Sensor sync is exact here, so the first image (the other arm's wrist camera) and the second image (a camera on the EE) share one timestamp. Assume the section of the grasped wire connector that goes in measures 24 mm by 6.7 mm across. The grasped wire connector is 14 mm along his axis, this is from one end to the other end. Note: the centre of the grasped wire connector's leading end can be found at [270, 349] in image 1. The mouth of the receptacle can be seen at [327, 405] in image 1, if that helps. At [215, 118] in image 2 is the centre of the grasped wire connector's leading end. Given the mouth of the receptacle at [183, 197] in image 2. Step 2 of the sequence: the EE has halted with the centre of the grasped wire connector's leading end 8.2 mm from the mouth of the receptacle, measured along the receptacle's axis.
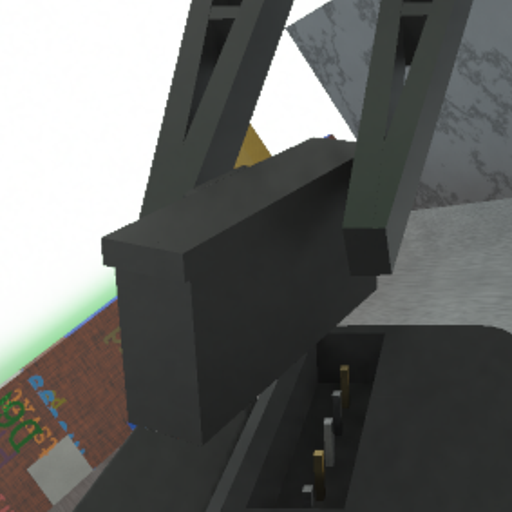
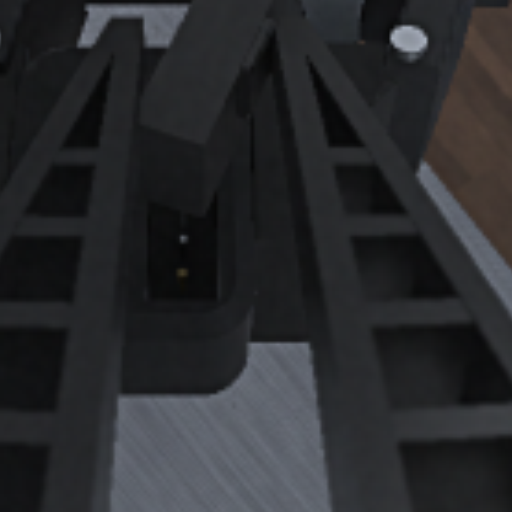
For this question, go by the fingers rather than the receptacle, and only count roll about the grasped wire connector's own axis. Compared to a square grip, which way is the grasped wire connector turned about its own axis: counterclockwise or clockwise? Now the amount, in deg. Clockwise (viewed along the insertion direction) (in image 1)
21.7° clockwise
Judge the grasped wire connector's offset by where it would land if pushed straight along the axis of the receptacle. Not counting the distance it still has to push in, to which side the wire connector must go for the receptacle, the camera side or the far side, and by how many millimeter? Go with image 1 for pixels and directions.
To the far side, 3.7 mm.
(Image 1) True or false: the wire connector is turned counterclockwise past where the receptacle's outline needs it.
False
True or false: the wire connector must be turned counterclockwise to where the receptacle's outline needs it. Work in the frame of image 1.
True
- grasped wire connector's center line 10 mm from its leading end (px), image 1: [264, 234]
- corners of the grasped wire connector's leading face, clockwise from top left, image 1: [128, 426], [317, 280], [377, 291], [202, 450]
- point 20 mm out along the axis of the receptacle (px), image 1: [316, 192]
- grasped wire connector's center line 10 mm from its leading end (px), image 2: [216, 58]
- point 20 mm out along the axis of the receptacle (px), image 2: [181, 86]
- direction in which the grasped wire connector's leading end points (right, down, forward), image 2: [0.00, 0.64, 0.76]
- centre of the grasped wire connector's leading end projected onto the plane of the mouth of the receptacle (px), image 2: [213, 161]
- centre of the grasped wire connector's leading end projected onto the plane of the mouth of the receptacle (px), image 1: [276, 440]
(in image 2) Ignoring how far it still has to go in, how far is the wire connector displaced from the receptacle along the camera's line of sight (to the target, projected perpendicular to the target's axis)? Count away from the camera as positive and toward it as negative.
+4.8 mm
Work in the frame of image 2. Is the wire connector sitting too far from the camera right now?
Yes
